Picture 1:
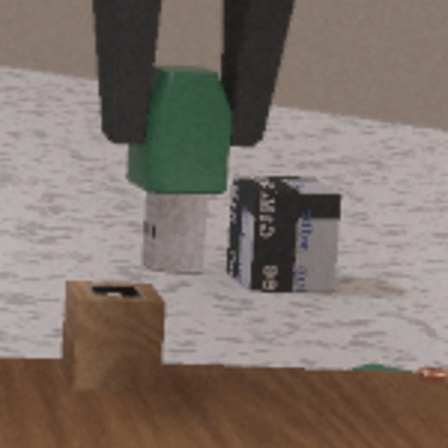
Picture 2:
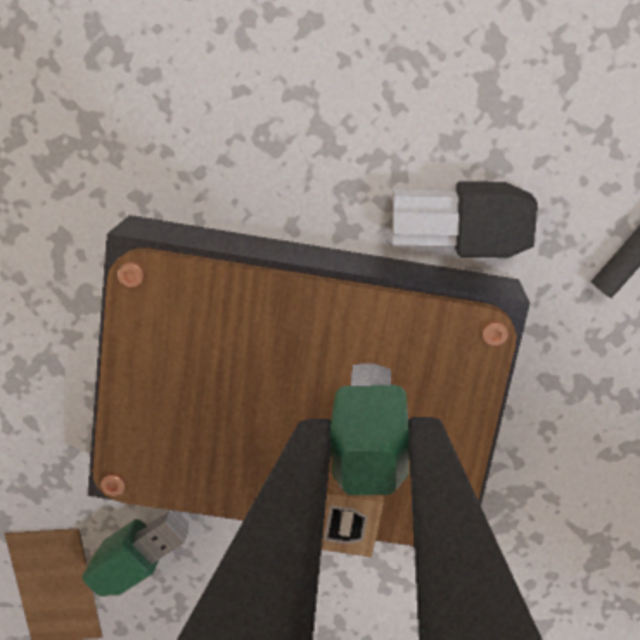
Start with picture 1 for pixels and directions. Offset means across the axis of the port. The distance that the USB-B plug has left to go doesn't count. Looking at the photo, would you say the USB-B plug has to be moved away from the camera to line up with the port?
Yes

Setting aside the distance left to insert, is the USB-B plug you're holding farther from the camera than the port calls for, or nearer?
Nearer

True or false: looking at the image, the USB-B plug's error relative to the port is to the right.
True
